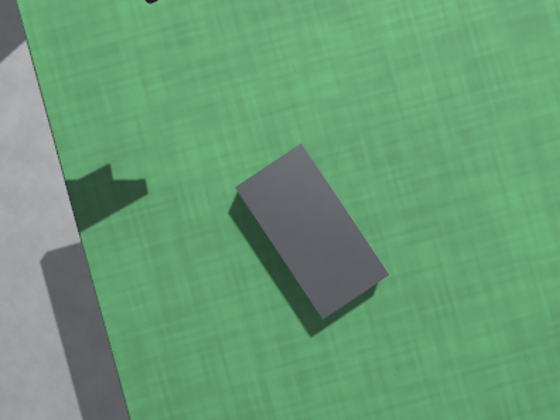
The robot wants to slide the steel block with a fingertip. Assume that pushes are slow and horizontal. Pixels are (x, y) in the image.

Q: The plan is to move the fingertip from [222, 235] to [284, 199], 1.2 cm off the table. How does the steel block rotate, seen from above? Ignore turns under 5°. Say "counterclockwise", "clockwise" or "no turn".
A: clockwise
